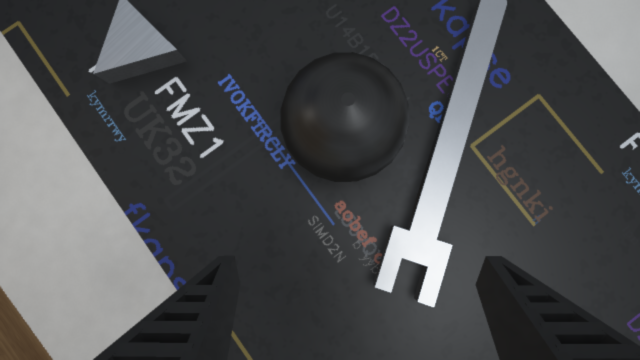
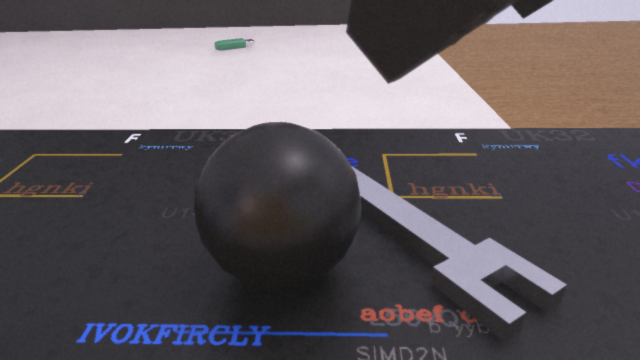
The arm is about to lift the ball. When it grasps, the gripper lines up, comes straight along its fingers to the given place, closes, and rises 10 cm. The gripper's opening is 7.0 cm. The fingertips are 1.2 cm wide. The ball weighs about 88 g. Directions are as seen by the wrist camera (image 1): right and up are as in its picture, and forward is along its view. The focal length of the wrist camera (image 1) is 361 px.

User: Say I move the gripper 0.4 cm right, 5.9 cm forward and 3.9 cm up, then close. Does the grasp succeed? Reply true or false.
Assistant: false

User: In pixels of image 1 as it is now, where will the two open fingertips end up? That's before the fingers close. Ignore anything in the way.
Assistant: (275, 152) and (430, 152)

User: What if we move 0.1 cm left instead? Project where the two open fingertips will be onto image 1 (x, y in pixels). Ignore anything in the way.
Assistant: (235, 269) and (478, 269)

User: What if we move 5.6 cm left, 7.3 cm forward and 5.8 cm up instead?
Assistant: (156, 115) and (298, 115)

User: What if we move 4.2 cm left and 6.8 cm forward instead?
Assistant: (182, 234) and (328, 234)

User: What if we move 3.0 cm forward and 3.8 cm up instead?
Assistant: (255, 148) and (444, 148)
